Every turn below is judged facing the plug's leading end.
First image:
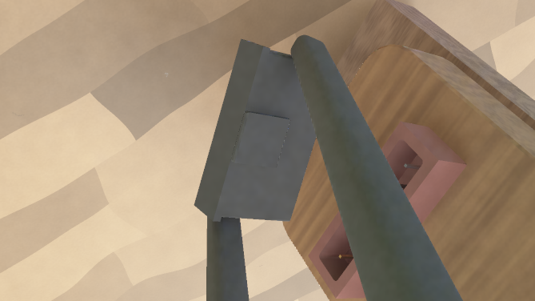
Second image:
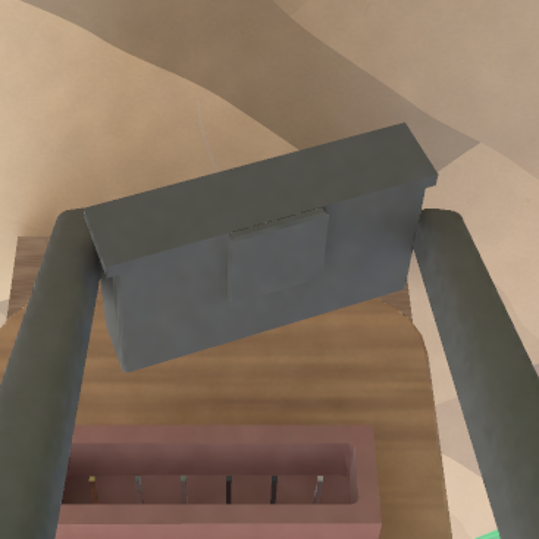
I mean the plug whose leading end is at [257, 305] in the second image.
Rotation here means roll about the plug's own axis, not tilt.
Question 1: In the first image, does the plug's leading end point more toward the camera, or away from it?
Away
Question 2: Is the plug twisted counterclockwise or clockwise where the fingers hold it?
Clockwise
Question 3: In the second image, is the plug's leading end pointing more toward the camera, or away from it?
Away
